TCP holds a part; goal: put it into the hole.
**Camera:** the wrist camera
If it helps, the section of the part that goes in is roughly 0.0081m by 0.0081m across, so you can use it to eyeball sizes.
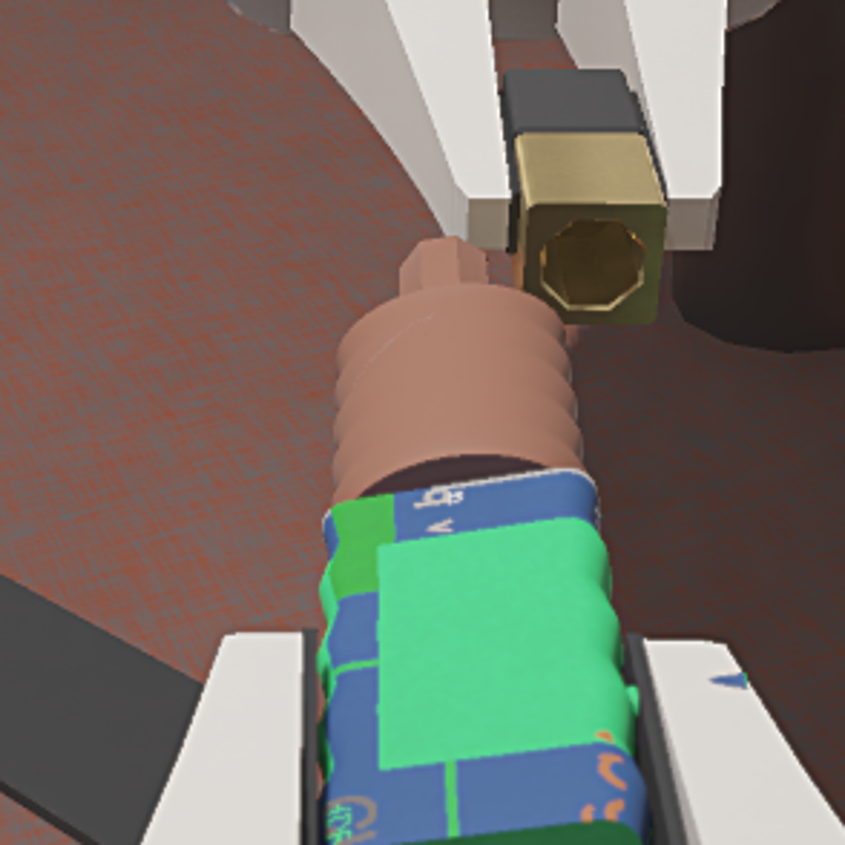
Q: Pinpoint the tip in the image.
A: x=445, y=274

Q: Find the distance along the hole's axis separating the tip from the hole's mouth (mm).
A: 8

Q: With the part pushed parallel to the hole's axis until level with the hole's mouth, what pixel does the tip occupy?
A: x=441, y=237

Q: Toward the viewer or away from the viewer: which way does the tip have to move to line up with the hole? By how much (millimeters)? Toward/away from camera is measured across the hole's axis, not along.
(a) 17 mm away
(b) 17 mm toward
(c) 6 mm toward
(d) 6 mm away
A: d

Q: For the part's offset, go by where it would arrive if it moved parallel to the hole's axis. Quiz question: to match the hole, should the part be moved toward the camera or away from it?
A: Away from it

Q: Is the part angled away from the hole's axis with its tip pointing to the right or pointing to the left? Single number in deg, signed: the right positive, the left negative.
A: 1.0

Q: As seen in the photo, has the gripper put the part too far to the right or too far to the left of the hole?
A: It has put it too far to the left.

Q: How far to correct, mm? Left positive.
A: -14 mm

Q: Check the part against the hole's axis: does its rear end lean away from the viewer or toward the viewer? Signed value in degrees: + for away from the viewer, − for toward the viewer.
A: -0.9

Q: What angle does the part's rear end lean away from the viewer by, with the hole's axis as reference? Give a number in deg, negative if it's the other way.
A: -0.9

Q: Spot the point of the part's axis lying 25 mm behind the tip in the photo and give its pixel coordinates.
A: x=453, y=411

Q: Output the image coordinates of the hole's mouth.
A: x=592, y=265
